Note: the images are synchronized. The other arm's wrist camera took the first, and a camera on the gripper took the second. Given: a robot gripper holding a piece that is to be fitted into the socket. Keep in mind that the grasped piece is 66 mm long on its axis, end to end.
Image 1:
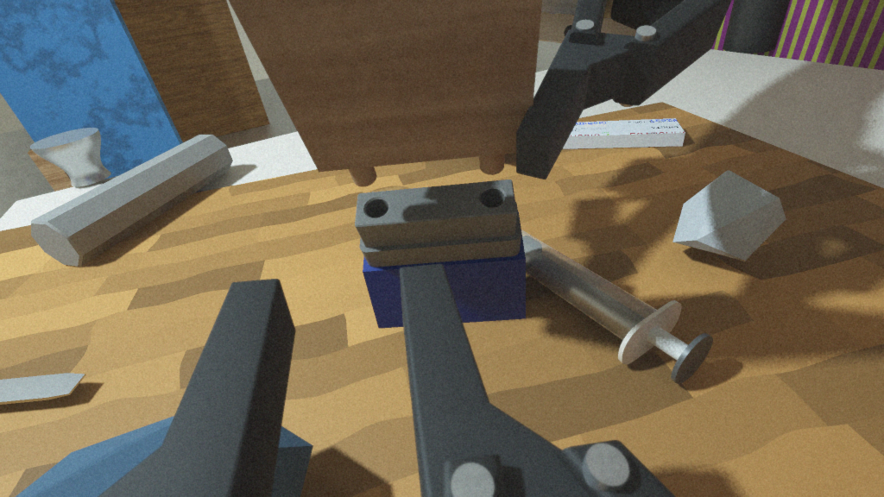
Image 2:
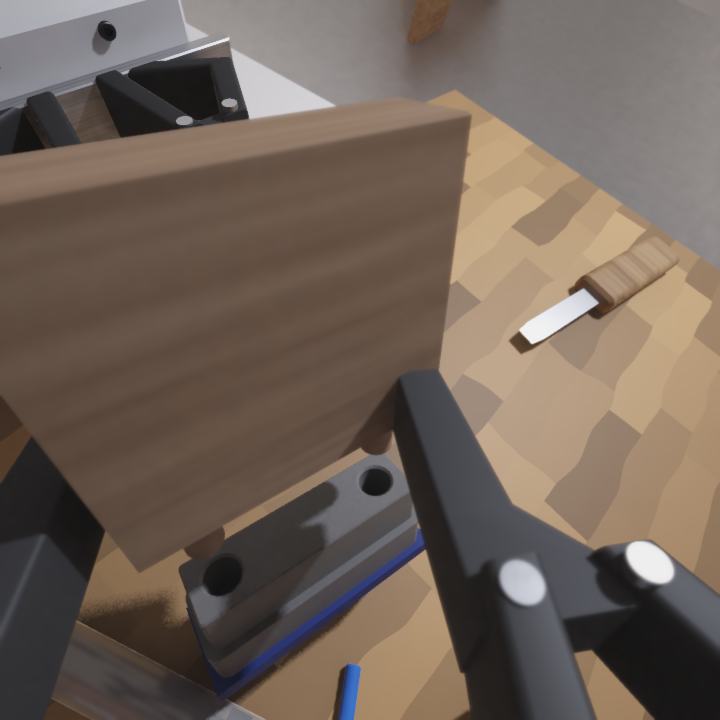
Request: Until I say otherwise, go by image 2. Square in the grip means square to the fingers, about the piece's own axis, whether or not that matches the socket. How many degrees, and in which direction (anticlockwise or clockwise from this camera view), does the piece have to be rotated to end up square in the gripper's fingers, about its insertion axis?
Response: 26.2°, clockwise
